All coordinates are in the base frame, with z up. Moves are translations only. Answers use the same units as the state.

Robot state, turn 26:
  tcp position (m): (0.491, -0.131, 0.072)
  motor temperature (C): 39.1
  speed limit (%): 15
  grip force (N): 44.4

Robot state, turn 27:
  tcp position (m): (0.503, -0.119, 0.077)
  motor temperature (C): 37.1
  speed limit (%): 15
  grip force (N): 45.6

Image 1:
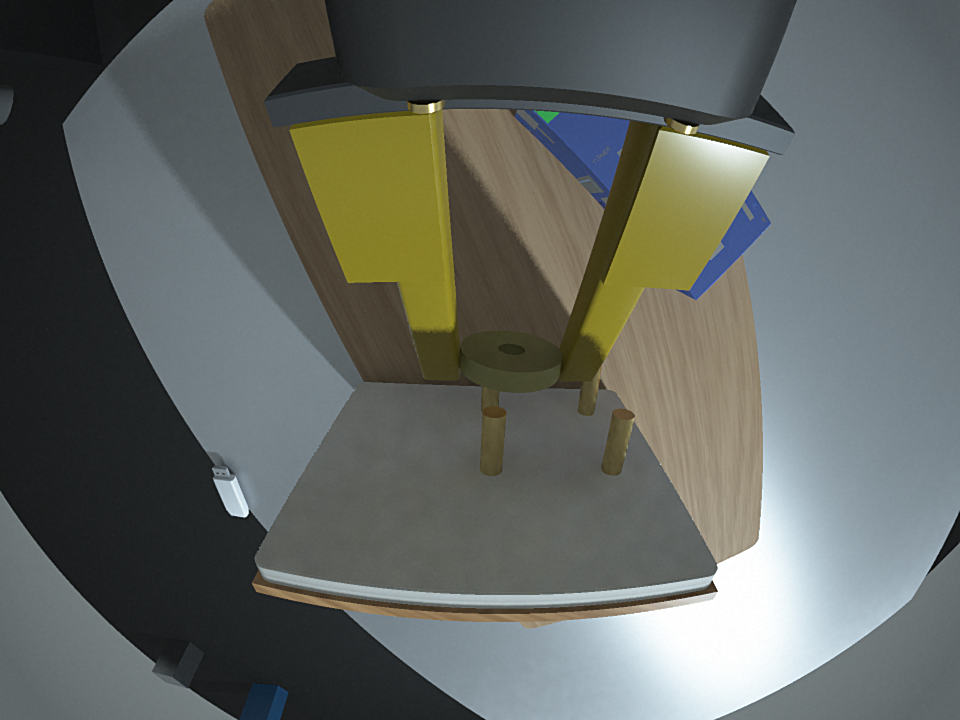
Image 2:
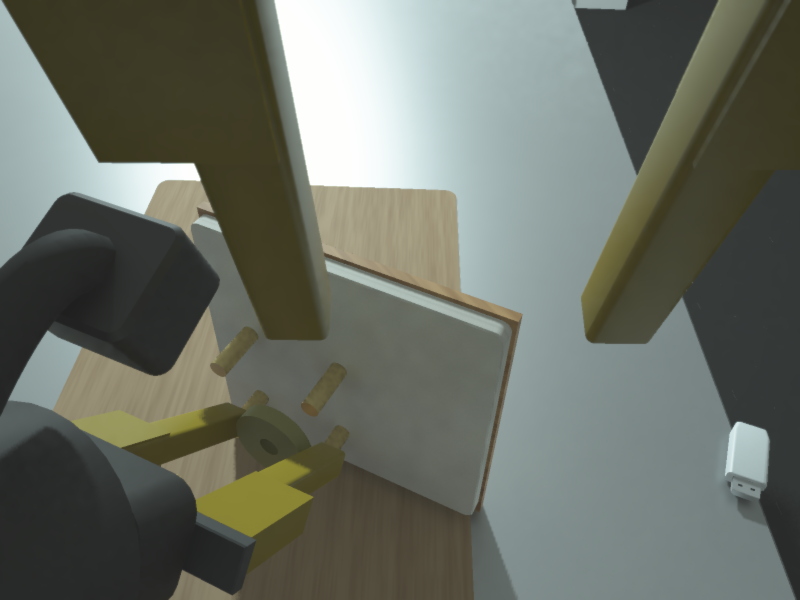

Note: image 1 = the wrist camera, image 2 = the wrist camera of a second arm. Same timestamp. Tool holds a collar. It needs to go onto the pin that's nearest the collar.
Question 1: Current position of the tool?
(0.503, -0.119, 0.077)
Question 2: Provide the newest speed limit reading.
15%
